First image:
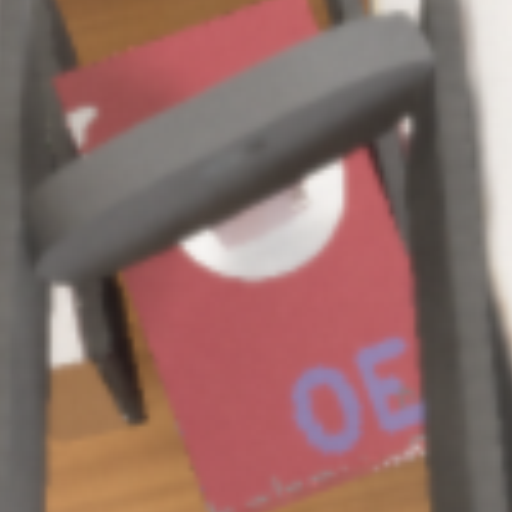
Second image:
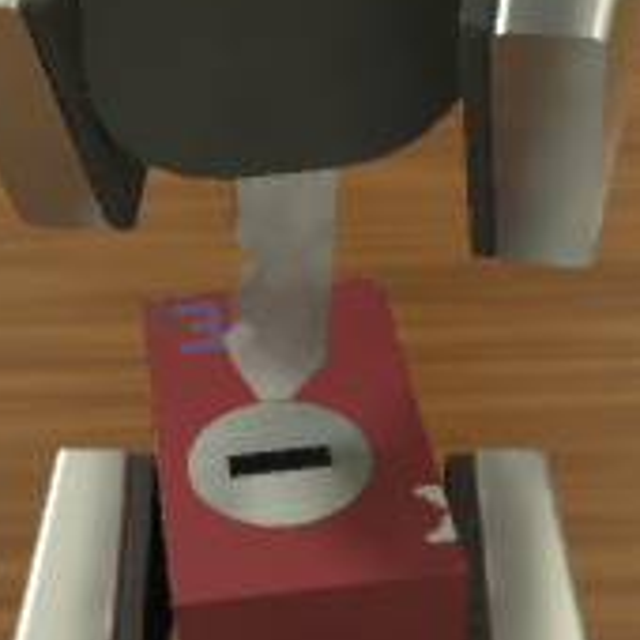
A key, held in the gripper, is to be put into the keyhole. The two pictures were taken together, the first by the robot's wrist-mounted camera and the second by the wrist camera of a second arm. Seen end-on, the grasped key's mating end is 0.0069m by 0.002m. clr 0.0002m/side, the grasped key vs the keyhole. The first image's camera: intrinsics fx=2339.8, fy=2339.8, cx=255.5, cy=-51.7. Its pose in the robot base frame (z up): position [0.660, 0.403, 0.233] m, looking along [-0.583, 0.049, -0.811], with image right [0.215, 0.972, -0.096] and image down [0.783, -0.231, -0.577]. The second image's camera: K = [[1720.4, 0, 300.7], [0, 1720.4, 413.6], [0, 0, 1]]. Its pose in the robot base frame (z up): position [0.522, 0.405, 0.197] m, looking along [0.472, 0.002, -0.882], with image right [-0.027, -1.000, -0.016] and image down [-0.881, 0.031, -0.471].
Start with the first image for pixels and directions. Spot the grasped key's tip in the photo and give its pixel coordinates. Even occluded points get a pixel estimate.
x=267, y=219

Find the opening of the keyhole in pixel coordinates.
x=252, y=187

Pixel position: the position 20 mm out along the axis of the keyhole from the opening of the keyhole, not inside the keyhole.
x=248, y=137

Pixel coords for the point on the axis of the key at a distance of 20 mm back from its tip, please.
x=245, y=180

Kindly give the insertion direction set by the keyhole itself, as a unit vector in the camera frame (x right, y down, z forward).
[0.01, 0.26, 0.97]

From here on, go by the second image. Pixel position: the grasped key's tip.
x=272, y=390

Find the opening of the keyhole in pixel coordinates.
x=279, y=461

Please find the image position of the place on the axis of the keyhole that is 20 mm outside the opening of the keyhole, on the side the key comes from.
x=269, y=224

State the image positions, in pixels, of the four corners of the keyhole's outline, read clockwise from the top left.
x=226, y=456, x=328, y=444, x=333, y=466, x=230, y=478

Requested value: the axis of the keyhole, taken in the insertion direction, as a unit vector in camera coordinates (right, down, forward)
[0.02, 0.76, 0.65]

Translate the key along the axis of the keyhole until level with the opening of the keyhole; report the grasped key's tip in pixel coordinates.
x=274, y=433

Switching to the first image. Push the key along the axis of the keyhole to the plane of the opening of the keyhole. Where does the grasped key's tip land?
x=267, y=227

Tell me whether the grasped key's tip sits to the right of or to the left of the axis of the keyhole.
right

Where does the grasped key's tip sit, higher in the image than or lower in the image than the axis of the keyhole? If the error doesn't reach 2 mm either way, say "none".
lower

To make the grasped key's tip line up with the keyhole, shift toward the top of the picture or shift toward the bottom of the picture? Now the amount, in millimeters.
2.8 mm up

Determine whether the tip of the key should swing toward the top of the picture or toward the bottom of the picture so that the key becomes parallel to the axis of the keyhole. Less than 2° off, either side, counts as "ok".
ok

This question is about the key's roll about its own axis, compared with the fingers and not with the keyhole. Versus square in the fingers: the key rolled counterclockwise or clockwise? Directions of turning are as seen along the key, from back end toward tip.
counterclockwise

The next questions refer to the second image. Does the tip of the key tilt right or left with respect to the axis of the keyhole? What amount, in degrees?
4° left
